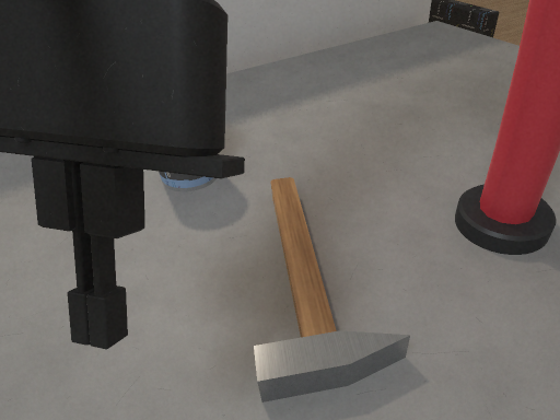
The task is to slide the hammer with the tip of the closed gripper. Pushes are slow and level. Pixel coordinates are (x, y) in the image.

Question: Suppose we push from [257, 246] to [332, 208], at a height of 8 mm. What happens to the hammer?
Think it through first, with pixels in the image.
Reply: In the image, it goes mostly right.
The center of mass is at [316, 346].
The push's line passes above the center of mass.
Pushing right, above the center of mass, turns it clockwise.
Answer: It slides, and turns clockwise by about 20° (seen from above).
